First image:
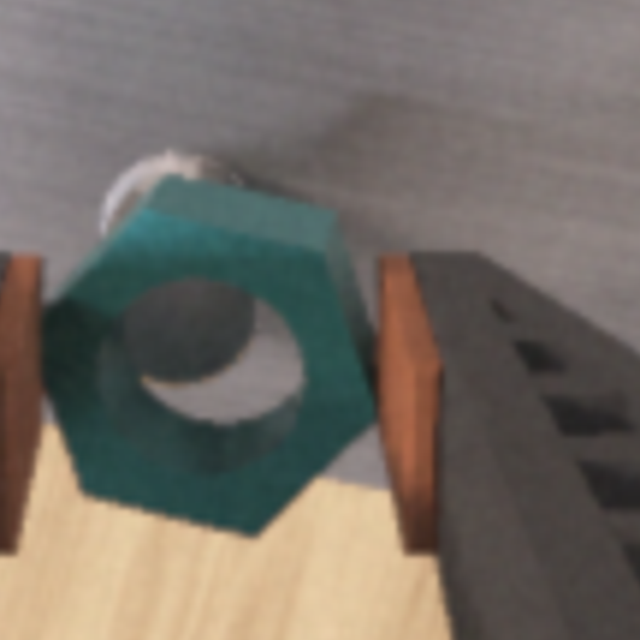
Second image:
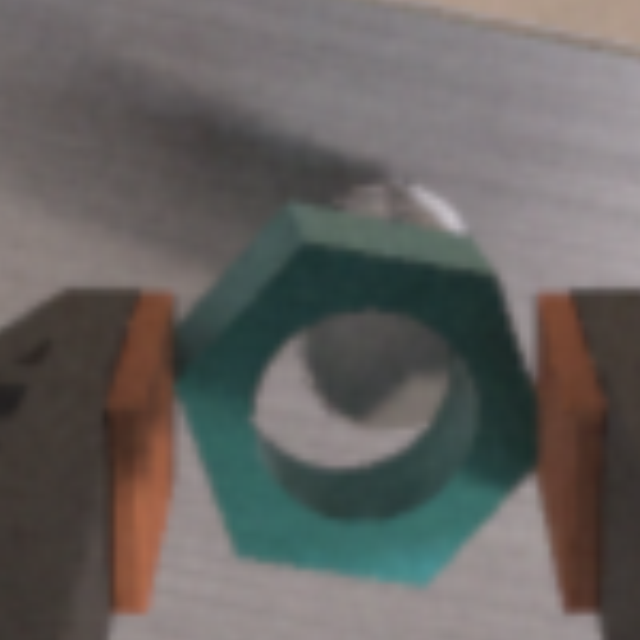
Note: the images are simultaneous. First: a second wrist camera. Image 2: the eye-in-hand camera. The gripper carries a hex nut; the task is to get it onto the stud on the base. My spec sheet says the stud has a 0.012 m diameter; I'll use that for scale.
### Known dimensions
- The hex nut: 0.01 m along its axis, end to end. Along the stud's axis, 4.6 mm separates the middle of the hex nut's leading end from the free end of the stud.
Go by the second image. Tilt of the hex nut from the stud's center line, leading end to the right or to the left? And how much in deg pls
left, 7°

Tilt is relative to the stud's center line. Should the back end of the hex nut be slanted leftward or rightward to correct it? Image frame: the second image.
It should be slanted leftward.

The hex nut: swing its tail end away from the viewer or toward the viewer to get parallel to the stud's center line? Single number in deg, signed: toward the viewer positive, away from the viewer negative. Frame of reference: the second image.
0
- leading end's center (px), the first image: (220, 329)
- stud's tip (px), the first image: (176, 308)
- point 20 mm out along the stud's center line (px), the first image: (171, 403)
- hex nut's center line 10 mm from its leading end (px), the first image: (200, 377)
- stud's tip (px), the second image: (392, 348)
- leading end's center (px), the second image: (344, 368)
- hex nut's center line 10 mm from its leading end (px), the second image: (365, 417)
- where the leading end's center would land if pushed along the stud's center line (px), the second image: (345, 347)
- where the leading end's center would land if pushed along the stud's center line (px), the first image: (219, 309)
